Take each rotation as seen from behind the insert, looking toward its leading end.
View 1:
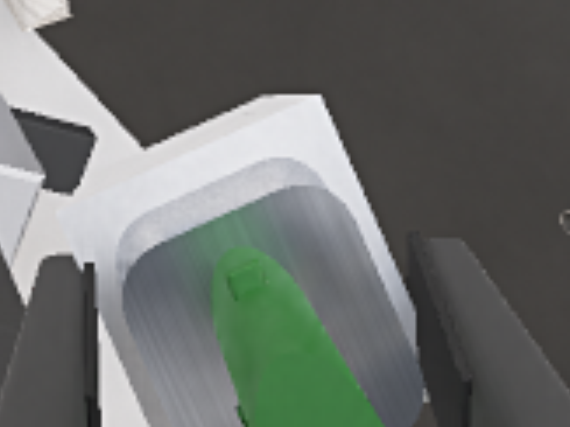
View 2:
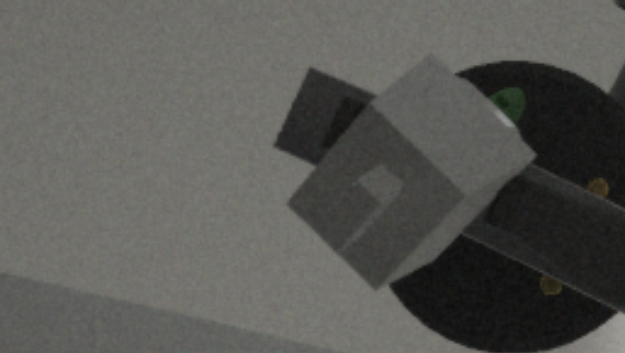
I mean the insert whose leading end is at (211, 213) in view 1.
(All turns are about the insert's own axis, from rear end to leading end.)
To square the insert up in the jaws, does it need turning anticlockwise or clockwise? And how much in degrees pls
21° clockwise
